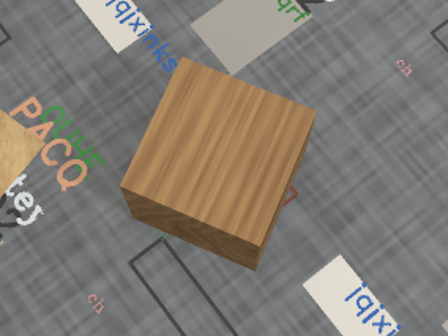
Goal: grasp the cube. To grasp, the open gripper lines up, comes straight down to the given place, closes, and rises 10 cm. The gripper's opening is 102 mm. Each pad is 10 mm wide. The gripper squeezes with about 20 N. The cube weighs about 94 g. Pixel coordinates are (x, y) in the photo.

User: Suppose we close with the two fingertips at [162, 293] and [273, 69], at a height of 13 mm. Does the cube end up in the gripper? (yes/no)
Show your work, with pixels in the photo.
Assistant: Way in: clear.
The fingers overlap it by 41 mm from their tips.
Width at the pads: 54 mm
Once gripped, the pads press on it head-on.
Weight: about 94 g
Center of mass: [219, 167], 1 mm horizontally from the middle of where it's gripped
The pads can hold that.
Answer: yes
